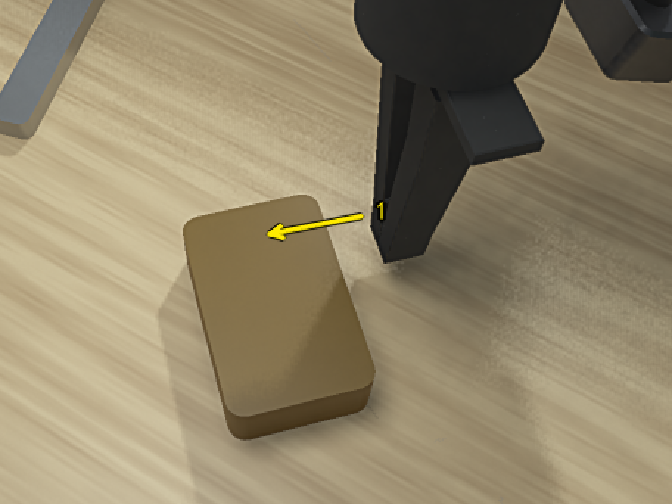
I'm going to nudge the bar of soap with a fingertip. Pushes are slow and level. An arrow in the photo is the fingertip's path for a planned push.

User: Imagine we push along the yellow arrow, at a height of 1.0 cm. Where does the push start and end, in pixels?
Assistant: From (360, 216) to (270, 234)

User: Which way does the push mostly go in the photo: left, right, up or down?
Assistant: left

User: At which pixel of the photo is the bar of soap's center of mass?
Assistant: (274, 312)

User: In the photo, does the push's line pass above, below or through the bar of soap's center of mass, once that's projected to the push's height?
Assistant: Above it

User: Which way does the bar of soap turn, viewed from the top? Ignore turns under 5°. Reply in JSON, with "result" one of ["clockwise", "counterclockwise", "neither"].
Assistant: {"result": "counterclockwise"}
